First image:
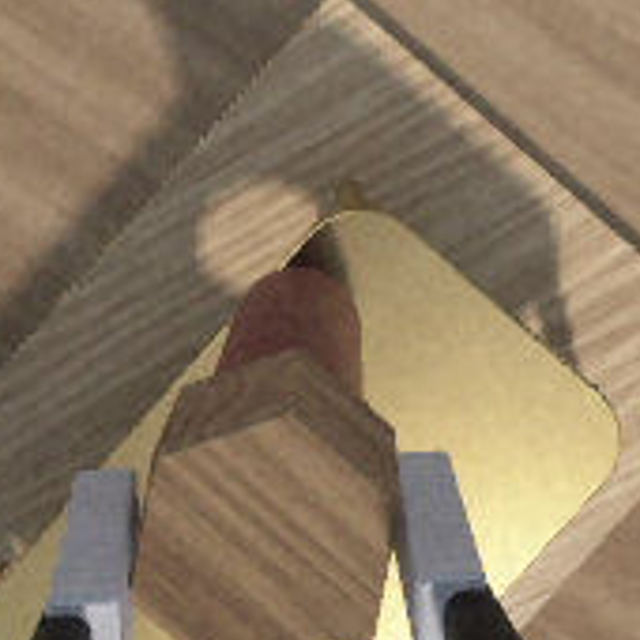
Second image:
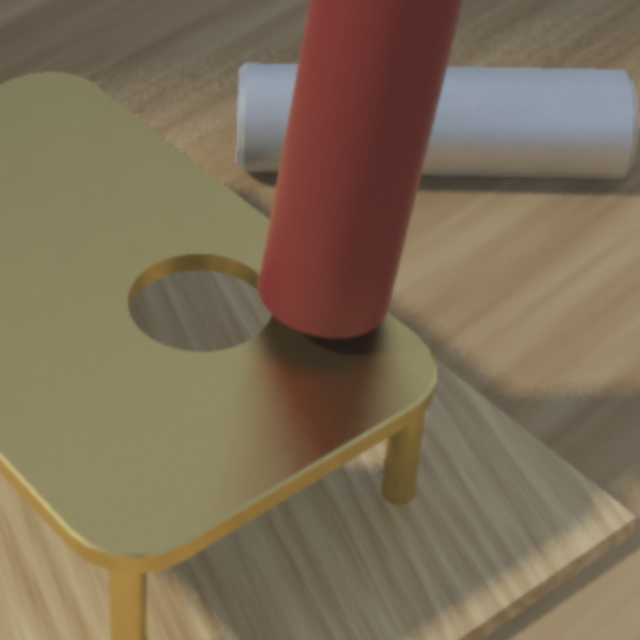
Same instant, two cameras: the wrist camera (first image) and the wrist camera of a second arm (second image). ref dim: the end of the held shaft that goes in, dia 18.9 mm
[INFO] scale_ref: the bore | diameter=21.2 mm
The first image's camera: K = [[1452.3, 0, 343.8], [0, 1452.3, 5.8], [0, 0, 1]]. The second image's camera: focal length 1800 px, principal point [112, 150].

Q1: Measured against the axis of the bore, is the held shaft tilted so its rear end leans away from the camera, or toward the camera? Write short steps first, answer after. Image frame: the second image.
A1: If it were straight, the held shaft would be seen about 48° from end-on
It's seen about 51° from end-on
Its rear end leans 51 - 48 = 3° away from the camera, so its tip points toward the camera
So: away

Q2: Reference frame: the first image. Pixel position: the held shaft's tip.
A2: [297, 330]

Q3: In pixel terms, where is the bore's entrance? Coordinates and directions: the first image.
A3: [306, 435]

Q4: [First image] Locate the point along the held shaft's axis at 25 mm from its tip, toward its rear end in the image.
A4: [290, 374]

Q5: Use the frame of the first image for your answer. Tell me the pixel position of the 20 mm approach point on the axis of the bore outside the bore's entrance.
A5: [309, 494]

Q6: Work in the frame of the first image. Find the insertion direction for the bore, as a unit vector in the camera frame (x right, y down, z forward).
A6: [-0.05, -0.11, 0.99]

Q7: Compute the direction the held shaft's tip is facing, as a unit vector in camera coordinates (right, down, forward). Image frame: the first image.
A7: [0.00, 0.00, 1.00]

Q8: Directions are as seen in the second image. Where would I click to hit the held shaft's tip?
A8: [323, 293]

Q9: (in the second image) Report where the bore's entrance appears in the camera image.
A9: [200, 301]

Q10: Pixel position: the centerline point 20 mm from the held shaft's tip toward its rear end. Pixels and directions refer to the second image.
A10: [347, 182]

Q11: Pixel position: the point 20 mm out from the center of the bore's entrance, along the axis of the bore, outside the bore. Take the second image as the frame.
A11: [202, 193]

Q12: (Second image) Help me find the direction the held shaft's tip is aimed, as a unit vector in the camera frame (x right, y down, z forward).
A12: [-0.09, 0.81, 0.58]

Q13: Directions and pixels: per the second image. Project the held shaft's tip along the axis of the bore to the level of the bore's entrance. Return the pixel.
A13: [322, 310]

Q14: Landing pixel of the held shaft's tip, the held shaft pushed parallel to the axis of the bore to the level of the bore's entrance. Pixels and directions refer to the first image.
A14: [296, 323]

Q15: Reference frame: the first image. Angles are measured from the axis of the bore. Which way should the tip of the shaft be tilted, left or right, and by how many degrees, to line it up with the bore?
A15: Left, 3 degrees
